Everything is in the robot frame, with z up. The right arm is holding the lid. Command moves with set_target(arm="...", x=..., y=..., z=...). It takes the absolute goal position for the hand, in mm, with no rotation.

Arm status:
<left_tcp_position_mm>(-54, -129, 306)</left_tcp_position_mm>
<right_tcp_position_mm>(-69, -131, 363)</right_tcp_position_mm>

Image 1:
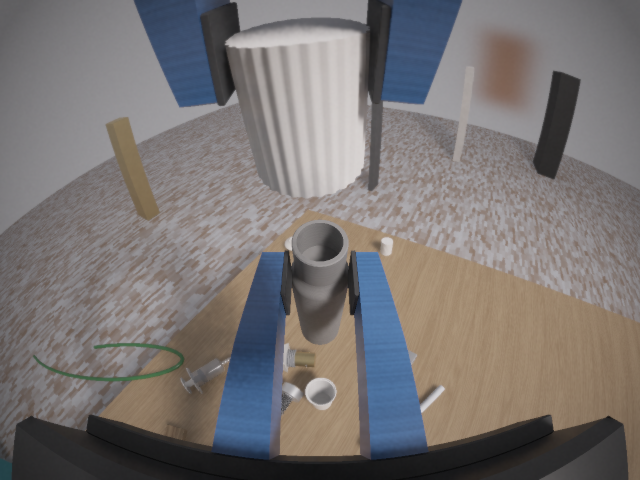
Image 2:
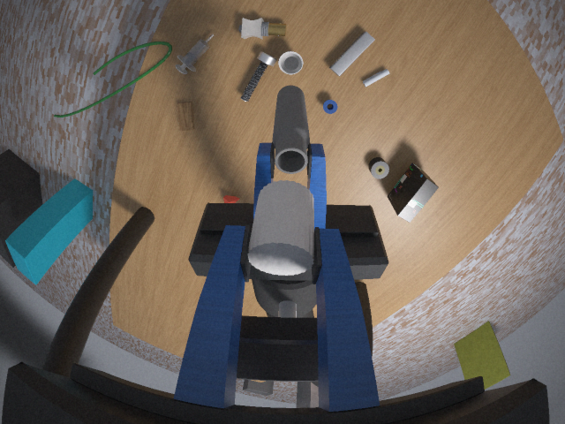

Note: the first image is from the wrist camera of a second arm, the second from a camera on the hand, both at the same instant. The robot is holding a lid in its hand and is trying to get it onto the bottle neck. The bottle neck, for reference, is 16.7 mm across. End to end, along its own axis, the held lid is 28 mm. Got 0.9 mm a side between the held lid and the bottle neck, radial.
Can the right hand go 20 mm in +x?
set_target(arm="right", x=-49, y=-131, z=363)
